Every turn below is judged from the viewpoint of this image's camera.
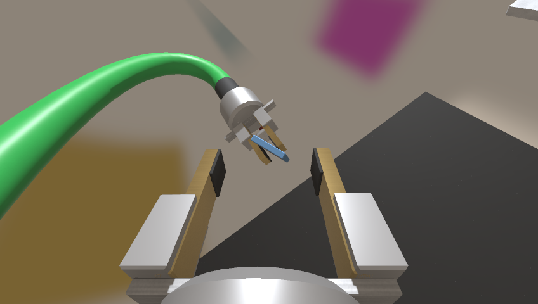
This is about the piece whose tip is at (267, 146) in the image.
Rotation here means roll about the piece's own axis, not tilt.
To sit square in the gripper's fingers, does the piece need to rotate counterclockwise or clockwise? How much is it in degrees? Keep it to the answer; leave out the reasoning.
21.8° clockwise
